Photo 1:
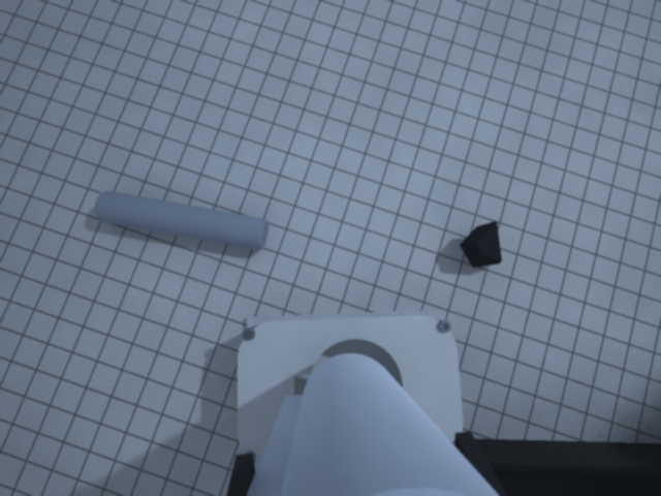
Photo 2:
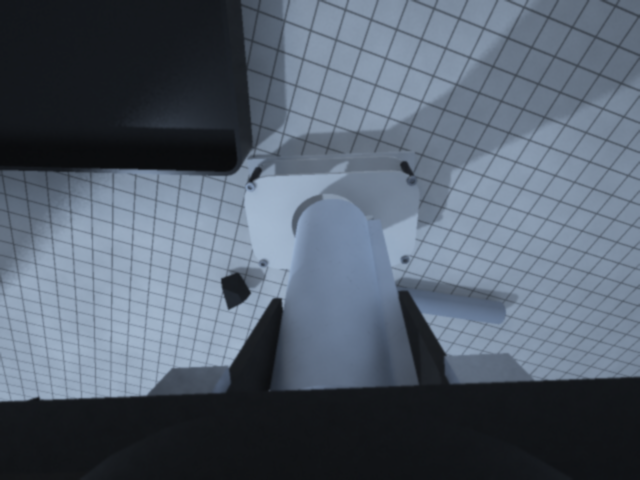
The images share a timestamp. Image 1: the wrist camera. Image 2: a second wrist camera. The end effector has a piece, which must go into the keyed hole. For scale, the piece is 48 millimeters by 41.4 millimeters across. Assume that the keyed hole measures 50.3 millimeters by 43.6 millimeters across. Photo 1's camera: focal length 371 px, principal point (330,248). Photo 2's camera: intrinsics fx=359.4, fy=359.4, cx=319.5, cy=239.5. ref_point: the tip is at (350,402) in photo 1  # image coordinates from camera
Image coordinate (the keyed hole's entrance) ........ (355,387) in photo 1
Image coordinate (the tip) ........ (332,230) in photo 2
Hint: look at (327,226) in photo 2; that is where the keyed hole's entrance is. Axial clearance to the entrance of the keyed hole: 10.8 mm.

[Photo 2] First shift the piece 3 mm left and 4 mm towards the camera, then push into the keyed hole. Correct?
Not yet. That move goes the wrong way. Roll the piece 3° clockwise, as seen from its back end. Move the piece 3 mm left and 4 mm away from the camera. Then guide it straight in.
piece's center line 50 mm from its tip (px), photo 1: (362,447)
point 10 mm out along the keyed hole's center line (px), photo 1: (357,392)
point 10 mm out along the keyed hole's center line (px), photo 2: (326,234)
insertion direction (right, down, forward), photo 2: [0.03, -0.53, 0.85]
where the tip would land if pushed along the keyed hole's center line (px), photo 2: (332,221)
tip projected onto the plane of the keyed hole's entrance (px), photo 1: (348,395)
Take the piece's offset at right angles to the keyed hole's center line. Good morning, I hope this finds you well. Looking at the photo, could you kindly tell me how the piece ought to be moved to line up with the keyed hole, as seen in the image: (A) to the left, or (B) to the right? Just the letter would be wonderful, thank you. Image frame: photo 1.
B
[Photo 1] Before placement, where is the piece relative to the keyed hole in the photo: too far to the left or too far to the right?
It's too far to the left.
